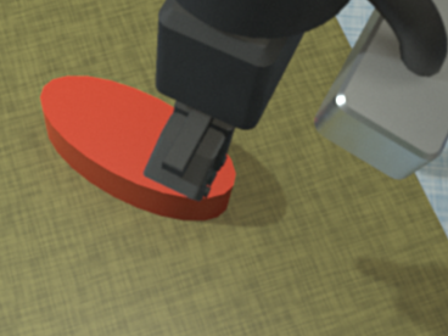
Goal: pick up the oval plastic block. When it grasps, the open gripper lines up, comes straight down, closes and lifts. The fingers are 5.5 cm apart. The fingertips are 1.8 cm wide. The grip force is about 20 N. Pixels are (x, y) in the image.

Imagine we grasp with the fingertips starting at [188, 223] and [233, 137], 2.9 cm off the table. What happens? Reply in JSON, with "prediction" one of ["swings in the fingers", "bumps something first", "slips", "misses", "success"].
{"prediction": "success"}
